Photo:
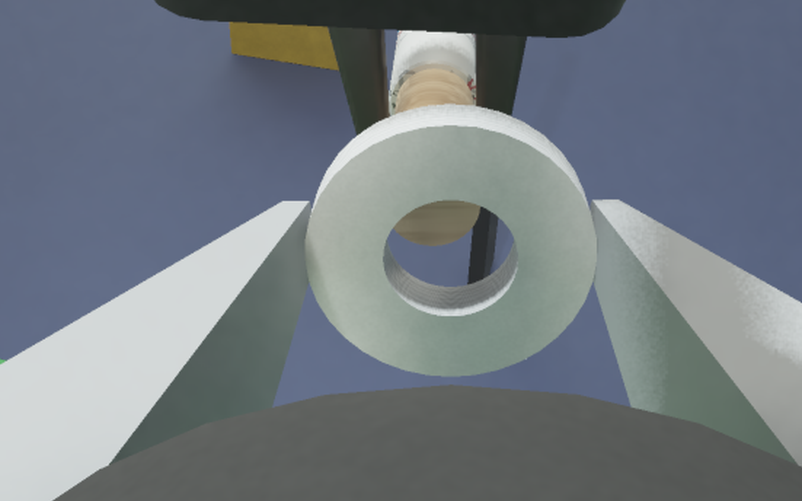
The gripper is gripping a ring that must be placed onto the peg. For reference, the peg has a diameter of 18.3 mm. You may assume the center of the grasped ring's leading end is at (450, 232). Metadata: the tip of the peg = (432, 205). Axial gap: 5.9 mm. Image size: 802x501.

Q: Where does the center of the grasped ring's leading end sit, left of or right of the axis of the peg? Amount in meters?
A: 0.003 m right

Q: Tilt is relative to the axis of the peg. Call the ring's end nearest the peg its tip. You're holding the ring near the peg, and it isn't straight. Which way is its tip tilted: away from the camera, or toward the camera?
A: away

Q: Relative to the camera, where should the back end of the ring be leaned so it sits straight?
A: Away from the camera

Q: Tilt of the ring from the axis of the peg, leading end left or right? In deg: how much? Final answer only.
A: 0 deg

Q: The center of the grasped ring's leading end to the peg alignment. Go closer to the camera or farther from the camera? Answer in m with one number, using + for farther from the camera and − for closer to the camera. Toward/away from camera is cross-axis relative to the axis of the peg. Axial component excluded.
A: -0.002
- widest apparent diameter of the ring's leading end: 276 px
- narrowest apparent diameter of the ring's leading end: 240 px
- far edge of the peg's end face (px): (431, 245)
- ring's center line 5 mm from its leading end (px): (450, 246)
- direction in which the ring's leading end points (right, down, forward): [0.01, -0.44, 0.90]
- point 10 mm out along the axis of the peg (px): (431, 233)
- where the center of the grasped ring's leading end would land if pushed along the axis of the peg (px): (450, 216)
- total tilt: 2 deg
